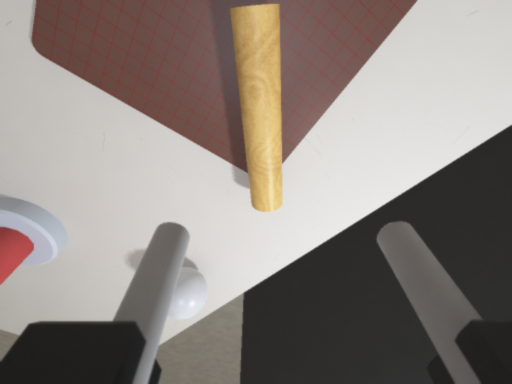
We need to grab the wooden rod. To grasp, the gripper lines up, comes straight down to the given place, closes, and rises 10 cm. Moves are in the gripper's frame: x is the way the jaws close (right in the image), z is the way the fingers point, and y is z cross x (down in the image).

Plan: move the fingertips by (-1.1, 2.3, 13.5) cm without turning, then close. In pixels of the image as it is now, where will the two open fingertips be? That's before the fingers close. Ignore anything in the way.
(215, 141) and (292, 140)

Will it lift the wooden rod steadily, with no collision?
Yes.
